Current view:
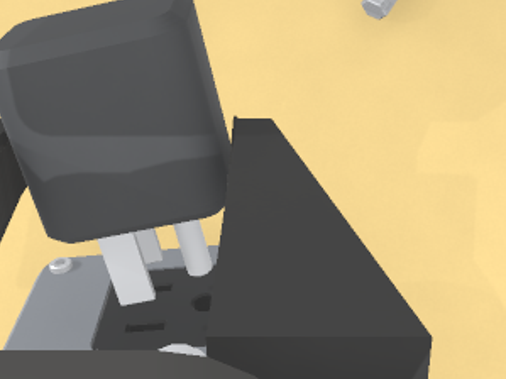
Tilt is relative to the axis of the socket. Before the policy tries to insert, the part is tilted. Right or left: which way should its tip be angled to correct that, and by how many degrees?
Left, 6.8 degrees

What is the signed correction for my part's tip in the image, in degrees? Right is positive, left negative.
-6.8°

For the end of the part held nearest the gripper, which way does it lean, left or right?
left

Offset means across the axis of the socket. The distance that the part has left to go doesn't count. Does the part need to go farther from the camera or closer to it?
Farther from the camera, by 3.9 mm.

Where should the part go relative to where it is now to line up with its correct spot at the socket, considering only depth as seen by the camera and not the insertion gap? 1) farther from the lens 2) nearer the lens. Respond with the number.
1

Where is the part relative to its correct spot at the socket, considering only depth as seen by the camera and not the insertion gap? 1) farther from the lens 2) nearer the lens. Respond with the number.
2
